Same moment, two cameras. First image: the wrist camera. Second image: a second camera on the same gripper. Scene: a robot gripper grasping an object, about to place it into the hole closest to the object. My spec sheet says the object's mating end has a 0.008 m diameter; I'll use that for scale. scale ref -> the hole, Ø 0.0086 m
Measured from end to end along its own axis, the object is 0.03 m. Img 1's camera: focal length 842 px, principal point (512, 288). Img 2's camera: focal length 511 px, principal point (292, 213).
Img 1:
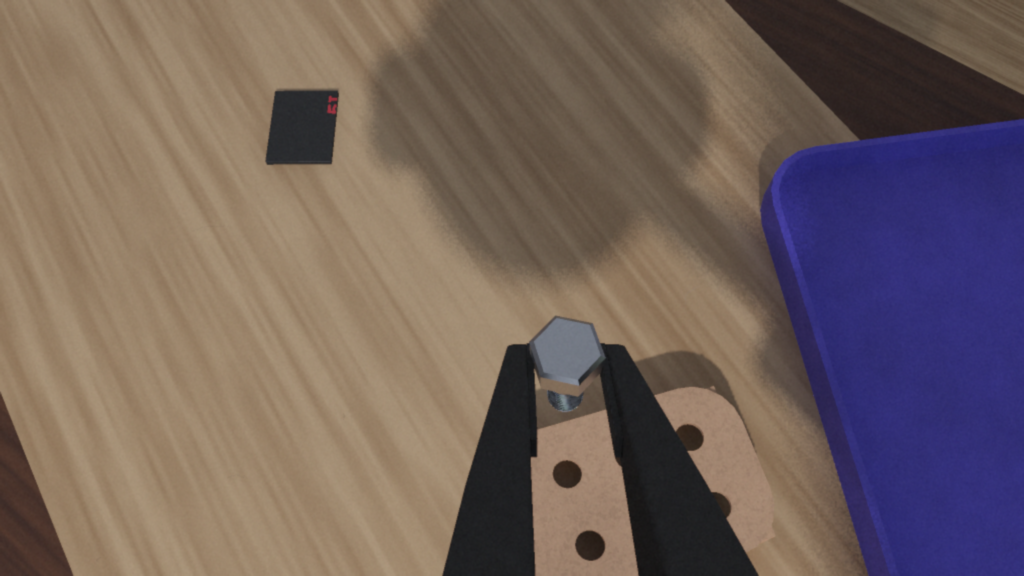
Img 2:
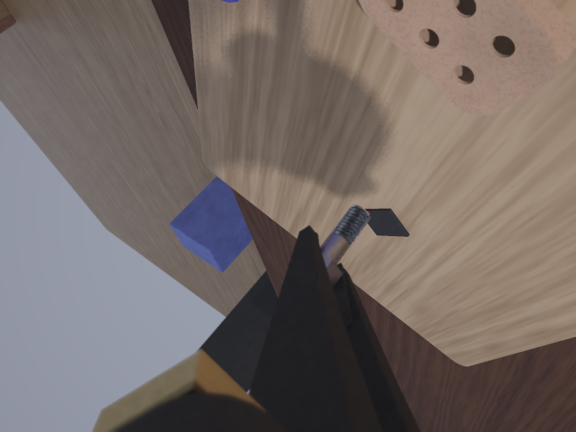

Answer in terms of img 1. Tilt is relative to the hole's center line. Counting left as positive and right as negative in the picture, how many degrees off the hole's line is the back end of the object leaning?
2°
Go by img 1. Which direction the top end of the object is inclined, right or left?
It is inclined to the left.
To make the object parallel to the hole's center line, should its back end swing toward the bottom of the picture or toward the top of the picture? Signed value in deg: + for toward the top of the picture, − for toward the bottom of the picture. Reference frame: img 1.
+1
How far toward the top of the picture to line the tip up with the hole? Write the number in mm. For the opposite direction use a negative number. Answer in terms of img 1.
-2.0
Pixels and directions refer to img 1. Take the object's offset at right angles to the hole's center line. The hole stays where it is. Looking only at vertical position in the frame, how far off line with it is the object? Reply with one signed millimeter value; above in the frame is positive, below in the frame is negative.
+2.0 mm
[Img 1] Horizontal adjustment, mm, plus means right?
4.0 mm
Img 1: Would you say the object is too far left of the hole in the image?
Yes
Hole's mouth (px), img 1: (567, 473)
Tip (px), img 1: (565, 394)
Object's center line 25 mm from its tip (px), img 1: (566, 357)
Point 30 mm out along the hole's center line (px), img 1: (573, 449)
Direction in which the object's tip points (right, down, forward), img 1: [0.05, 0.40, 0.91]
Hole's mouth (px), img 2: (463, 74)
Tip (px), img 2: (360, 212)
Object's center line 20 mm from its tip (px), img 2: (327, 257)
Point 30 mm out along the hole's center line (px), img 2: (422, 124)
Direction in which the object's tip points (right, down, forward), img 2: [0.59, -0.72, 0.37]
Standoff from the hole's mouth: 71.2 mm
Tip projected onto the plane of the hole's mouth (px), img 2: (464, 84)
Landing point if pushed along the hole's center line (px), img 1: (553, 466)
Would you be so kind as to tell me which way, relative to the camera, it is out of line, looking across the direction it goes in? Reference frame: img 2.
Away from the camera
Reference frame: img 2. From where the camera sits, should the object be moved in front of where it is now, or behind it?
in front
